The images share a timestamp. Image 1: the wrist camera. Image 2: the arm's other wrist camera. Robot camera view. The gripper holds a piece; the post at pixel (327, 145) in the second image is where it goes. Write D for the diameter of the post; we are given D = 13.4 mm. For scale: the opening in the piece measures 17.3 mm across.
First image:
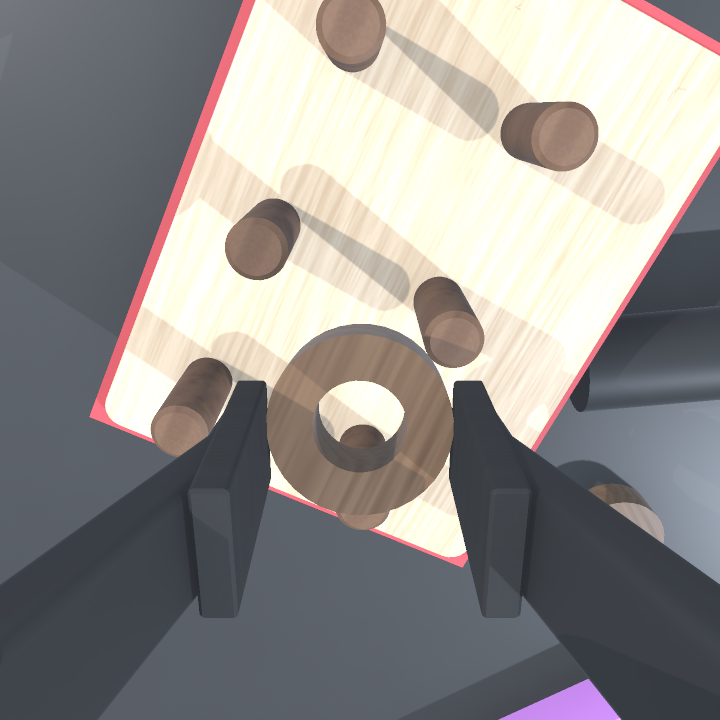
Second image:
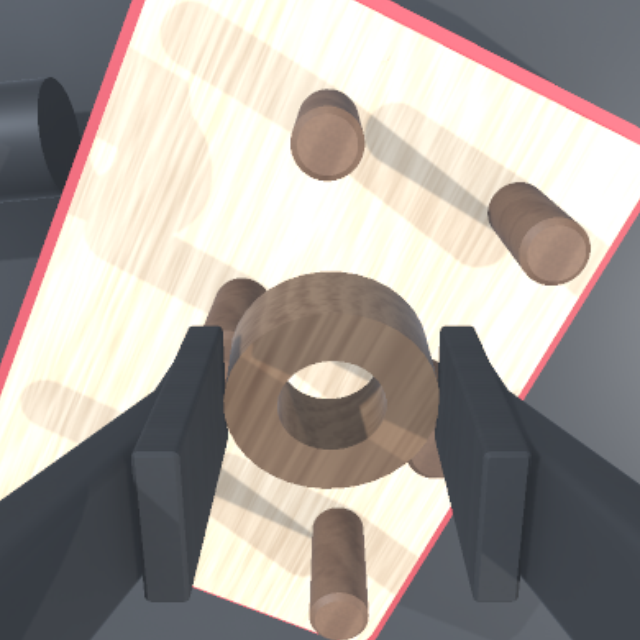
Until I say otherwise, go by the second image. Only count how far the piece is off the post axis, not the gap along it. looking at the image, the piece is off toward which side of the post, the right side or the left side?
the right side
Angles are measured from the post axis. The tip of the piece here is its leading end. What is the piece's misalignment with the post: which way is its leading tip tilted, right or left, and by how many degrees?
Left, 2 degrees
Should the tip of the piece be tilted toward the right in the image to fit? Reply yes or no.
yes
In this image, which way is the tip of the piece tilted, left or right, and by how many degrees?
Left, 2 degrees
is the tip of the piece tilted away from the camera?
no
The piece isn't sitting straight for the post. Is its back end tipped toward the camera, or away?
Away
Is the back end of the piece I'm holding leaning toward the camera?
No.
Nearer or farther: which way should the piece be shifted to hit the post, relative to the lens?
Nearer
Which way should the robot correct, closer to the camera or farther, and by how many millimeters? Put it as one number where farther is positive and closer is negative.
-34.1 mm
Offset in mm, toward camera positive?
-34.1 mm
